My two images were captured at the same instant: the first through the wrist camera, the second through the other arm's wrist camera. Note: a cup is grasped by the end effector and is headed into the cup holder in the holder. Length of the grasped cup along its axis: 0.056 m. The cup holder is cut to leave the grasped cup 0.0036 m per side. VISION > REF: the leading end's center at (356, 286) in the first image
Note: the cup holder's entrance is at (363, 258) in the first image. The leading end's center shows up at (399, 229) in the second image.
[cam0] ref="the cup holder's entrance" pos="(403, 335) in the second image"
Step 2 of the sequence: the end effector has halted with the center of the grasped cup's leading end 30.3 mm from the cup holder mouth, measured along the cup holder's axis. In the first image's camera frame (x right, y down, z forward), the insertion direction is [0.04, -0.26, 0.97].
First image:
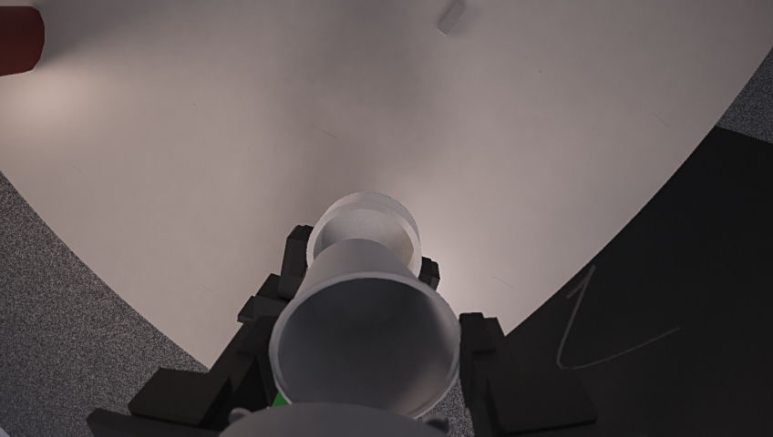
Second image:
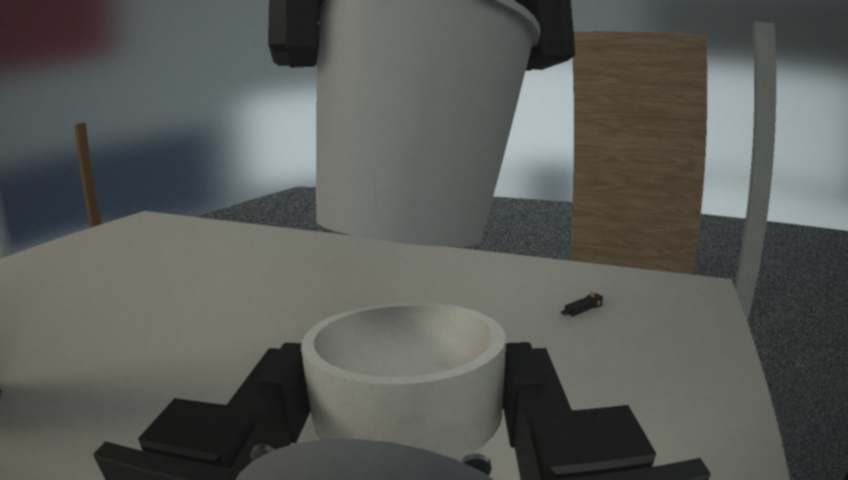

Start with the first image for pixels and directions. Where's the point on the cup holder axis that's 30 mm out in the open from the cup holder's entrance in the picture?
(356, 283)
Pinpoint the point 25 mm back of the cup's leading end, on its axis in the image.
(360, 314)
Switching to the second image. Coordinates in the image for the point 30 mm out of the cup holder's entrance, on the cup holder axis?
(398, 230)
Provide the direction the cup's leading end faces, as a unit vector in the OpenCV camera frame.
[-0.13, 0.98, 0.15]
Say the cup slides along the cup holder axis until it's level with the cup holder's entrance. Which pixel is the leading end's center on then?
(403, 336)
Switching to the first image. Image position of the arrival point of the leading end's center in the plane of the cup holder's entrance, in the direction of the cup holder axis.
(363, 261)
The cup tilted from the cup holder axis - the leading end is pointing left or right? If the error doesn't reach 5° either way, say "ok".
Left
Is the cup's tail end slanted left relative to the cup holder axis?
No
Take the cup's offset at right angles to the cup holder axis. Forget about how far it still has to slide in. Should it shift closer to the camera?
Yes
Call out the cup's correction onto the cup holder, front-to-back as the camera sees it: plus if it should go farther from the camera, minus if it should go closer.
-1 mm
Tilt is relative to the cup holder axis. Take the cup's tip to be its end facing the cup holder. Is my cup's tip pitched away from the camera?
Yes.
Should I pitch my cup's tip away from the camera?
No.
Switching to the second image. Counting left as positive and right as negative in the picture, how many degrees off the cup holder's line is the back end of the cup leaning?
-9°
